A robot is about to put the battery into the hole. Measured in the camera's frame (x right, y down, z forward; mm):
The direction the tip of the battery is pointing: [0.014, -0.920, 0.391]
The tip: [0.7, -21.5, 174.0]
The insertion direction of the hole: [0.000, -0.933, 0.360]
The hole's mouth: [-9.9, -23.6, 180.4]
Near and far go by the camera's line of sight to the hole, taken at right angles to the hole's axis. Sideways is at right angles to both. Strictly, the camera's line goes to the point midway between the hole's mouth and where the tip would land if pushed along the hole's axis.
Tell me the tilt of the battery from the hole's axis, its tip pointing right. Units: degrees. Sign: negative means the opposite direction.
1

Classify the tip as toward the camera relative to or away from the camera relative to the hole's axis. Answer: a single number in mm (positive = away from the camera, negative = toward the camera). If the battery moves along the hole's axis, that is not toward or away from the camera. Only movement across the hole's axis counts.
-5.6

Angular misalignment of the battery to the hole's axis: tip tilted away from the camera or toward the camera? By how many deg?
away, 2°

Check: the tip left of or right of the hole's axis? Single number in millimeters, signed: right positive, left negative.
10.4
